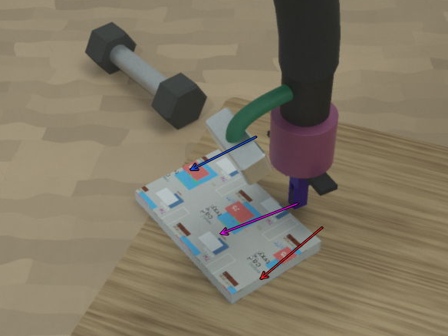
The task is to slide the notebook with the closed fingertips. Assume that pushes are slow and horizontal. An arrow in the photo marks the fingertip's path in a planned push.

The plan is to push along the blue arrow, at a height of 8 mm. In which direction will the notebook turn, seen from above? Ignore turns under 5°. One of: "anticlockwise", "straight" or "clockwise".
anticlockwise
